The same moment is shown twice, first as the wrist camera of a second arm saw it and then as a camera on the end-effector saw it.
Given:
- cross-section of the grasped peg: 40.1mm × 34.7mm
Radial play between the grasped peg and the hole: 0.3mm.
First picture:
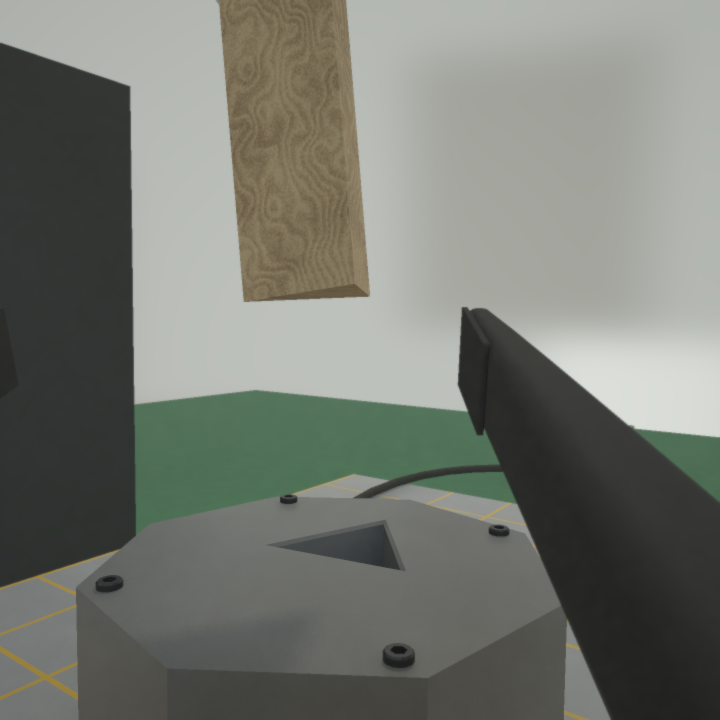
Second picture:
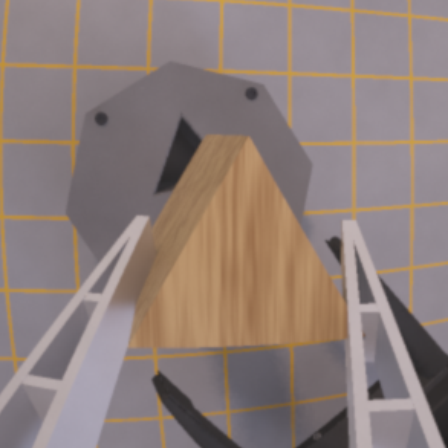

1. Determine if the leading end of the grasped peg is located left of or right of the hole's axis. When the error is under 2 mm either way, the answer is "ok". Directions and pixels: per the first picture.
left
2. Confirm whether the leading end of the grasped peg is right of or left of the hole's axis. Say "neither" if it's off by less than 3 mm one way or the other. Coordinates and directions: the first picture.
left
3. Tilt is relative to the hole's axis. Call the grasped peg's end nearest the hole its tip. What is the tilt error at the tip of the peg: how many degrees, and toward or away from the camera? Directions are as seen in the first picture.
4° toward the camera
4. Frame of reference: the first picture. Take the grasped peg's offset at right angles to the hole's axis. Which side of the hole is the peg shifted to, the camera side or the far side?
The camera side, 4.5 mm.
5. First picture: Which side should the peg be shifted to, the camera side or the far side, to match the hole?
The far side, 4.5 mm.
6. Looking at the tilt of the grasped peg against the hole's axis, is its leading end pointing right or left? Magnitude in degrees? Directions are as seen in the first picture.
5 degrees right
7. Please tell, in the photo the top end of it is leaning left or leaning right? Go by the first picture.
left
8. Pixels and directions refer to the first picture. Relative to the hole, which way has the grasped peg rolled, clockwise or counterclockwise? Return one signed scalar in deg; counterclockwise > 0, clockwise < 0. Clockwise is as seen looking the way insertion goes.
-11
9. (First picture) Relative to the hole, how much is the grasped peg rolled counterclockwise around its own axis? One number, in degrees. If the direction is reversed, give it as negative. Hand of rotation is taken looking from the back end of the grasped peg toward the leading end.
-11
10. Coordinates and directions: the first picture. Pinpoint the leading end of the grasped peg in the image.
(322, 294)
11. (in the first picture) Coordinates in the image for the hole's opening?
(352, 543)
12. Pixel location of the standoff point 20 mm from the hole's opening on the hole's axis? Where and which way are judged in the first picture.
(352, 477)
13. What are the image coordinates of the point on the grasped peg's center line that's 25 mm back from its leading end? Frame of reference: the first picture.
(315, 206)
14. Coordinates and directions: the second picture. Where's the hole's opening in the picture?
(190, 163)
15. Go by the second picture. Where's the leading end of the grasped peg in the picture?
(206, 197)
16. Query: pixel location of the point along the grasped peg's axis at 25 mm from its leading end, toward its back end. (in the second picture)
(210, 205)
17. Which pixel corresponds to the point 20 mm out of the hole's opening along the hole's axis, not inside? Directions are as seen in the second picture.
(196, 165)
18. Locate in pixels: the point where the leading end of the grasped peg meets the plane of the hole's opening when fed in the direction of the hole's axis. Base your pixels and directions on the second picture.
(181, 181)
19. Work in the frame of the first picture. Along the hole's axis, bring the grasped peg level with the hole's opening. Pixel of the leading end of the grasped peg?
(321, 548)
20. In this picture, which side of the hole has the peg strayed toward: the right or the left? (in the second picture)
It has strayed toward the left.
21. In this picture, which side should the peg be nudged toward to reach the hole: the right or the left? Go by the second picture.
It should be nudged toward the right.
